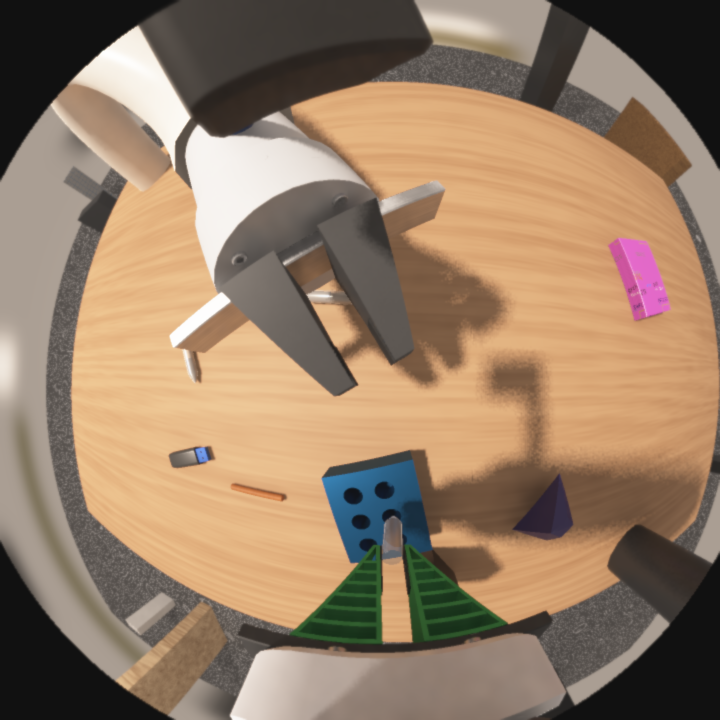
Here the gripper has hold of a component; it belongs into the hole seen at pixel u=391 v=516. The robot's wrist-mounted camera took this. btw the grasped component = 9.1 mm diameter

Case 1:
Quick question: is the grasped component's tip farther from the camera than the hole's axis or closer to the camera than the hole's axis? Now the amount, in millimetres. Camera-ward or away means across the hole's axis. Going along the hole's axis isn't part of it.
closer, 7.6 mm
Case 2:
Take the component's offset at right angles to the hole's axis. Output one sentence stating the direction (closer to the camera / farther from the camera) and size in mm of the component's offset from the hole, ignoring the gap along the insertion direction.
The component is 7.6 mm closer to the camera.
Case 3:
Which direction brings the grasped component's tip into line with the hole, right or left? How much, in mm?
left, 1.1 mm
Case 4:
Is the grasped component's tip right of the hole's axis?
yes
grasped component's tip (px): [393, 517]
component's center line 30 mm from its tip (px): [392, 548]
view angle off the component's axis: 30 degrees
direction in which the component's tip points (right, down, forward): [0.12, 0.09, 0.99]
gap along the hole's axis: 14.2 mm
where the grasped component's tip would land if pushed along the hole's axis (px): [393, 506]
